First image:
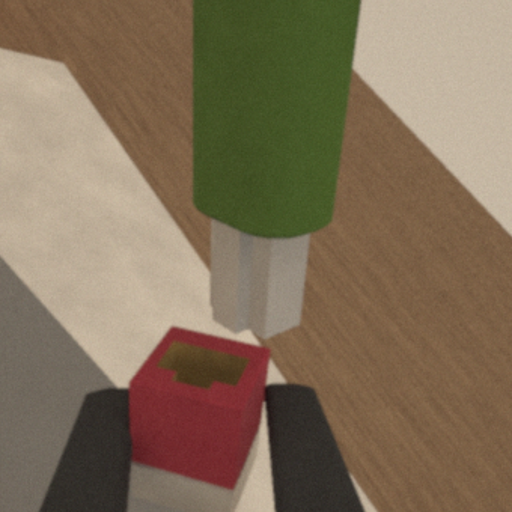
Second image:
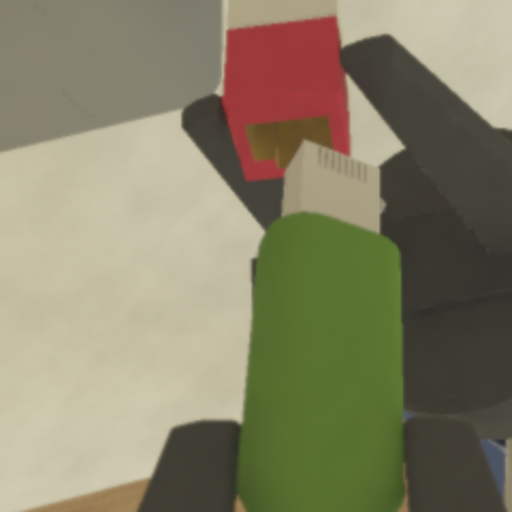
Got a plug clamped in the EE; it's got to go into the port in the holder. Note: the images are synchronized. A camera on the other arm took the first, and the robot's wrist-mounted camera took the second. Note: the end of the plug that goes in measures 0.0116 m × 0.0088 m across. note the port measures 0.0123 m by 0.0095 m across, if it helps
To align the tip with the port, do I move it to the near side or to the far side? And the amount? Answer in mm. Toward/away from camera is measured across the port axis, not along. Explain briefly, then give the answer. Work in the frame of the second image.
The second image: tip at [332, 168], port at [290, 139]
The first image: tip at [253, 316], port at [203, 362]
Let g be the gap along the axis, d the offset away from the second image's camera, and s the offset to the right in the second image
s ≈ 6.1 mm
In the second image it looks 3.9 mm out along the axis: 0.69 g + 0.72 d - 0.02 s = 3.9
In the first image it looks 6.9 mm out along the axis: 0.81 g - 0.53 d - 0.25 s = 6.9
Solving: g = 8.6 mm, d = -2.7 mm
So: far side, 2.7 mm
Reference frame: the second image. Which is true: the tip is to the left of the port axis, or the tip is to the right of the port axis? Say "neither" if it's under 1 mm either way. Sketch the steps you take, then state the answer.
Tip at [332, 168], port at [290, 139]
Gap along the axis ≈ 8.7 mm
Pushed straight in, it lands at [331, 124]
Its miss has a component of 41.3 px right
Scale that way ≈ 6.78 px/mm
Offset = 41.3 / 6.78 = 6.1 mm
So: right
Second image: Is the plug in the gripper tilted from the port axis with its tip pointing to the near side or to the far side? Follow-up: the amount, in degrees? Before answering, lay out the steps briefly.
Tip at [332, 168]
50 mm back along its center line: [320, 498]
If it were straight, that would be at [342, 501]
The difference has a component of 2.6 px to the near side
At about 3.45 px/mm, that's 2.6 / 3.45 = 0.8 mm
Its rear end leans asin(0.8 / 50) = 1° that way, so its tip points to the far side
So: far side, 1°
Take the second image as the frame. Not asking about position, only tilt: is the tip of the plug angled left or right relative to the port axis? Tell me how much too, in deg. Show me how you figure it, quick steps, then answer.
Tip at [332, 168]
50 mm back along its center line: [320, 498]
If it were straight, that would be at [342, 501]
The difference has a component of 21.9 px left
At about 9.07 px/mm, that's 21.9 / 9.07 = 2.4 mm
Its rear end leans asin(2.4 / 50) = 3° that way, so its tip points right
So: right, 3°
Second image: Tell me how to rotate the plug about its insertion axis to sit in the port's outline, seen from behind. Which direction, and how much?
Counterclockwise, 33 degrees
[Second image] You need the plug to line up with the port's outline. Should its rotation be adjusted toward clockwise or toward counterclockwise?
It should be adjusted toward counterclockwise.
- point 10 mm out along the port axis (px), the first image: [207, 304]
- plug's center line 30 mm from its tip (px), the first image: [268, 86]
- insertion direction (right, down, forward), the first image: [-0.06, 0.82, 0.57]
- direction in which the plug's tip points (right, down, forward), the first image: [-0.02, 0.84, 0.54]
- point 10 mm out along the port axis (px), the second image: [289, 189]
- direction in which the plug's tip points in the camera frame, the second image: [0.03, -0.85, 0.53]
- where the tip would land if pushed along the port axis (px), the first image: [248, 365]
